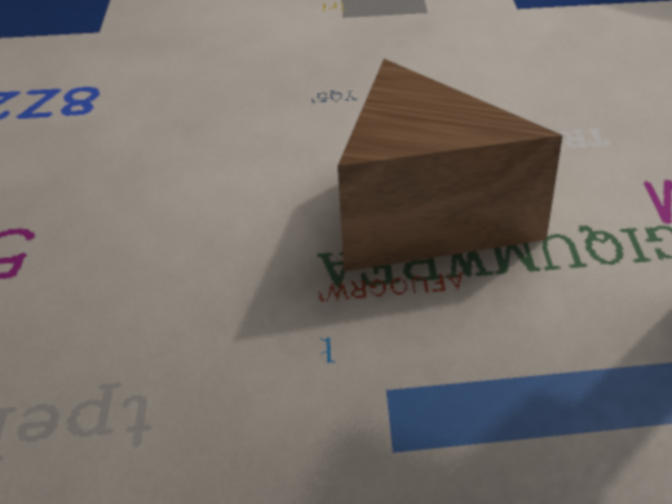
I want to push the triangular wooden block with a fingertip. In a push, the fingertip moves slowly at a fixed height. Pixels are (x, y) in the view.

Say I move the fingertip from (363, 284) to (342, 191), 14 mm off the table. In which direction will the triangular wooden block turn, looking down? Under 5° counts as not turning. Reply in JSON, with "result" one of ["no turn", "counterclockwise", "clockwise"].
{"result": "clockwise"}
